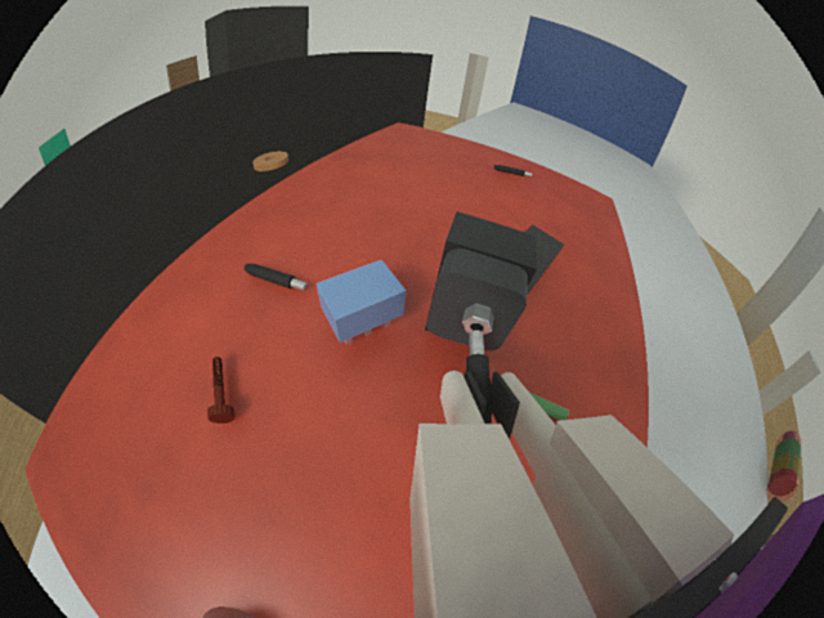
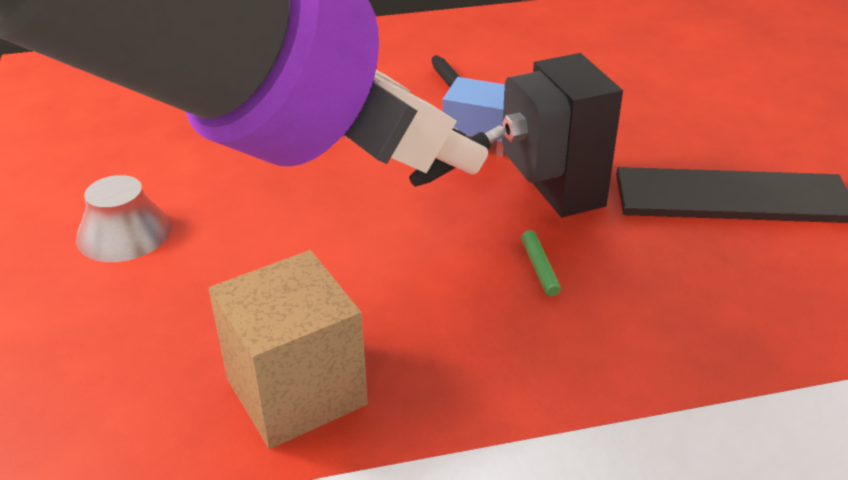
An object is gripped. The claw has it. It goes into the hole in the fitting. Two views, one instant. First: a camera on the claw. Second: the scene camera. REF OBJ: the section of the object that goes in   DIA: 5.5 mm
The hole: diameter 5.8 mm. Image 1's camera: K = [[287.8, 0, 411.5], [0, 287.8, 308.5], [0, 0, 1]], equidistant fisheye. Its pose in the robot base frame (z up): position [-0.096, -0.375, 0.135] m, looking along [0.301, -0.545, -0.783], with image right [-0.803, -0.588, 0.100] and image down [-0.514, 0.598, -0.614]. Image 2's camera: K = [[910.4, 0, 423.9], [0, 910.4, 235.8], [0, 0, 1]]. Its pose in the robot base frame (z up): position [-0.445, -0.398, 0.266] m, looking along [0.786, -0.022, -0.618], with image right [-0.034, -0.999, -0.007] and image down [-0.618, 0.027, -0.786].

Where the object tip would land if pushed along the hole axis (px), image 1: [476, 327]
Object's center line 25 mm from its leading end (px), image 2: [460, 154]
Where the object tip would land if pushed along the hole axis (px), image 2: [507, 129]
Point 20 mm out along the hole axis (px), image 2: [467, 137]
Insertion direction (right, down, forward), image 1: [0.29, -0.73, 0.61]
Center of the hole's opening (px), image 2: [507, 129]
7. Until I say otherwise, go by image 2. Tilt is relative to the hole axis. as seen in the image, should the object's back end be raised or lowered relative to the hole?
it should be raised.
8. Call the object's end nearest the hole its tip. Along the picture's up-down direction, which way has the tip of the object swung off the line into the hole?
Upward
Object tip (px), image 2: [502, 130]
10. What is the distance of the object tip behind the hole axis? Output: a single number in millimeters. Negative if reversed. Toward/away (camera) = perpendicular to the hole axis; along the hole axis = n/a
0.0
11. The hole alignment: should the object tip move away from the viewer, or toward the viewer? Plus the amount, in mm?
0.0 mm
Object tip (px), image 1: [475, 332]
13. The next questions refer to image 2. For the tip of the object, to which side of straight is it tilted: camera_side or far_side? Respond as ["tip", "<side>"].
["tip", "far_side"]
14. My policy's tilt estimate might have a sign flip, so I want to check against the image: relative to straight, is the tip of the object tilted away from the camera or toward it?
The tip is tilted away from the camera.
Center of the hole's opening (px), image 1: [476, 327]
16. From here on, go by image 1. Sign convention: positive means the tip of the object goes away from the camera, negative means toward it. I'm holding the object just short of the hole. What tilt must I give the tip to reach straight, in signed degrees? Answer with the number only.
11
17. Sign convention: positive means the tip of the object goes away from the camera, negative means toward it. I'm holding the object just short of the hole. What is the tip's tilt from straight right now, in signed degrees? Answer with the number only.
-11
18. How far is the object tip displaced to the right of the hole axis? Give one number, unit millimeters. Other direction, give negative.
0.0
